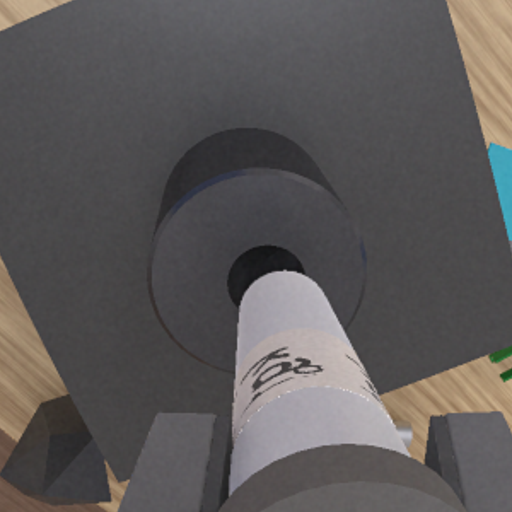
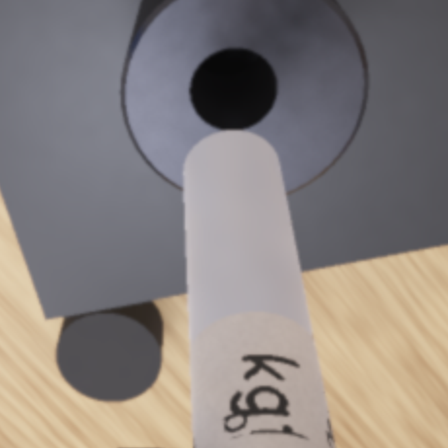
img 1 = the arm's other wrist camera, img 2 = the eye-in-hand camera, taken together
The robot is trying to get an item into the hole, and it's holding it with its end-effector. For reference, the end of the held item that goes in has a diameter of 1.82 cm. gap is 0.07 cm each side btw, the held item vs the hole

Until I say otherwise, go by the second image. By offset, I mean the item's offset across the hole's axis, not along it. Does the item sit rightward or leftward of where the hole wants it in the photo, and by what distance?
Leftward, 2 mm
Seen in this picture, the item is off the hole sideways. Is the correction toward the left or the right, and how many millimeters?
Toward the right, 2 mm
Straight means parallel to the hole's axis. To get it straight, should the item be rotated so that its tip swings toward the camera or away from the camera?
Away from the camera
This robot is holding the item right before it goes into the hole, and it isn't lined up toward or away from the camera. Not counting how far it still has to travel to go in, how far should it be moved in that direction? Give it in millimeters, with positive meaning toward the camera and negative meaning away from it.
+5 mm
